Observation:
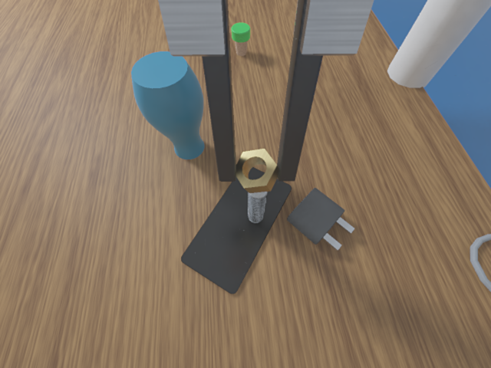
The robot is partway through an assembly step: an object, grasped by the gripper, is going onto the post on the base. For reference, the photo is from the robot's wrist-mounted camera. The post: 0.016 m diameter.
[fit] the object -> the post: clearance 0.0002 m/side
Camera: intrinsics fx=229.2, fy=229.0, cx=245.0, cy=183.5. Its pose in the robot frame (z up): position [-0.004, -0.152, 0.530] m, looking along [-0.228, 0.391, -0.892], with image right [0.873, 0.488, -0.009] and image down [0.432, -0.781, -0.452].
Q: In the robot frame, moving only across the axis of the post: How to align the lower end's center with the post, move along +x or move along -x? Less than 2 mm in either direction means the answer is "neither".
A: neither
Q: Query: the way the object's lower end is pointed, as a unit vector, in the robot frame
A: [0.18, 0.27, -0.95]
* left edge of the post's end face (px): [248, 188]
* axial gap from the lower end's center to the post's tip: 20.1 mm
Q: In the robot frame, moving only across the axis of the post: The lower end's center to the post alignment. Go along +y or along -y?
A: -y
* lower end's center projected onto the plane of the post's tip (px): [258, 187]
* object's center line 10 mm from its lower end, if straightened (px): [259, 167]
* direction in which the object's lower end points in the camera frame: [0.30, 0.30, 0.91]
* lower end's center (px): [259, 174]
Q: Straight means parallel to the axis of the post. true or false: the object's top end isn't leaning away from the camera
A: true
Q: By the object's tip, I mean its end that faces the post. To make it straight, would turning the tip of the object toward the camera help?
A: Yes
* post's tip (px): [258, 189]
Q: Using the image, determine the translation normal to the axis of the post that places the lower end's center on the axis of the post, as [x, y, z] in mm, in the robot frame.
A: [0.6, -1.3, 0.0]
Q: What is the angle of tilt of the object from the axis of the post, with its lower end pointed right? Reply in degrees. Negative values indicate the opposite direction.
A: +15.6
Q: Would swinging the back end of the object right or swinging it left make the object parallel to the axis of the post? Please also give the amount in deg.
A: right, 15.6°
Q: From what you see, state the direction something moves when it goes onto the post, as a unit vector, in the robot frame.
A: [0.00, 0.00, -1.00]
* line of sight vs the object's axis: 24.1°
